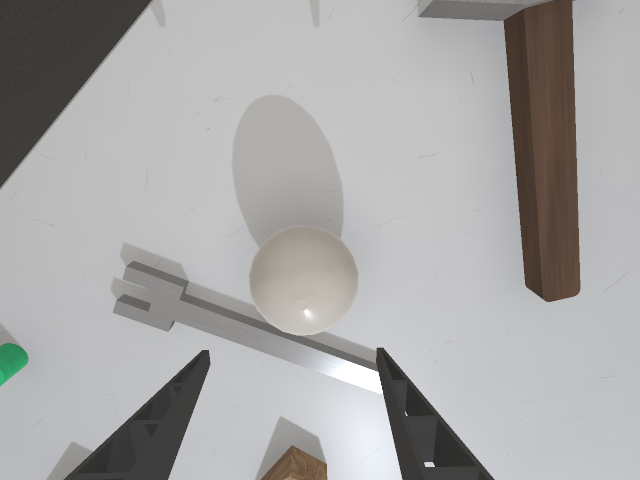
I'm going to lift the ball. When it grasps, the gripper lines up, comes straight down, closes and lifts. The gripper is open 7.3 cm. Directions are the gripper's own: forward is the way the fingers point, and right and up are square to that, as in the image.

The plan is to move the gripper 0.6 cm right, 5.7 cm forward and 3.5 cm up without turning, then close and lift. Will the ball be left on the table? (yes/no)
yes
